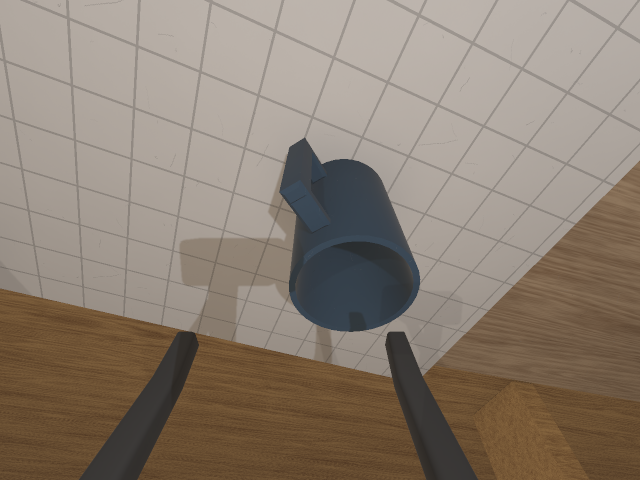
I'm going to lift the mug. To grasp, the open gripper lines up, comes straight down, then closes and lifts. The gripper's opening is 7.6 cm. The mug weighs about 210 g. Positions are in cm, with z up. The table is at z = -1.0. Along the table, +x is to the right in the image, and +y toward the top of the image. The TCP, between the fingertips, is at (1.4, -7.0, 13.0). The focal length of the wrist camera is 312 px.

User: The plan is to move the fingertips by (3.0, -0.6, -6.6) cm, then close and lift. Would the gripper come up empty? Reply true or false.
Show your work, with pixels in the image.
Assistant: Open fingertips: (285, 252) and (414, 252)
Their height above the table: 7.4 cm
Way in: clear.
The fingers overlap it by 2.5 cm from their tips.
Width at the pads: 6.8 cm
Once gripped, the pads press on it about 10° from head-on.
Weight: about 210 g
Center of mass: (341, 224), 0.3 cm horizontally from the middle of where it's gripped
The pads can hold that.
Answer: false

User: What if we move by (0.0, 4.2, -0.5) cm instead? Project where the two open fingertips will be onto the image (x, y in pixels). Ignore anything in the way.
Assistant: (174, 247) and (397, 248)
